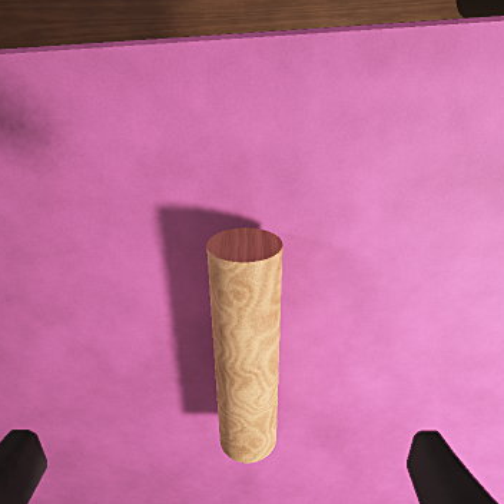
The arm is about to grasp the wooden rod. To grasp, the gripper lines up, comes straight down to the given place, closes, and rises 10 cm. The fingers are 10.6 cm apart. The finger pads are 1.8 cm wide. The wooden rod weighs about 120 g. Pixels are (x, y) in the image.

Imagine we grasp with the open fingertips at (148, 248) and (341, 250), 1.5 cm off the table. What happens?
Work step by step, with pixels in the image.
Way in: clear.
The fingers overlap it by 2.5 cm from their tips.
Width at the pads: 3.9 cm
Once gripped, the pads press on it head-on.
Weight: about 120 g
Center of mass: (246, 354), 7.4 cm horizontally from the middle of where it's gripped
The pads can hold that.
Answer: It's held firmly, and lifts cleanly.
